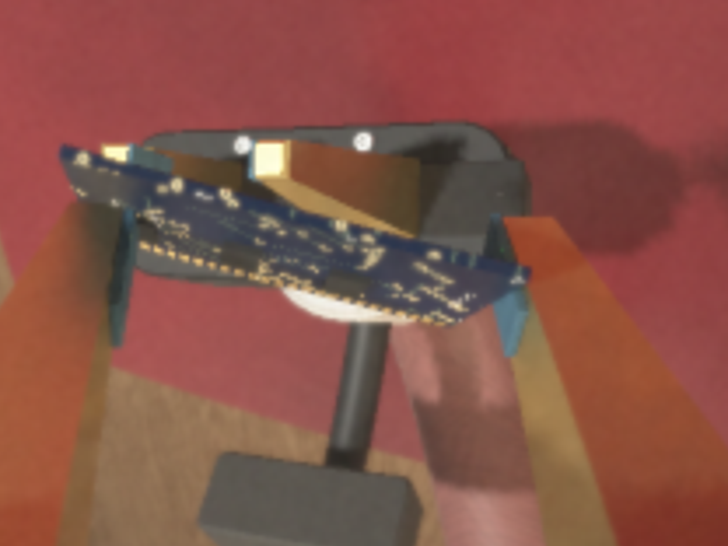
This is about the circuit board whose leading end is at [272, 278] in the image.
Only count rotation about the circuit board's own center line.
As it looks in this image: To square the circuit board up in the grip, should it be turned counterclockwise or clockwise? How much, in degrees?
Counterclockwise, 13°
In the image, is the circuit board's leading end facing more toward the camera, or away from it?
Away
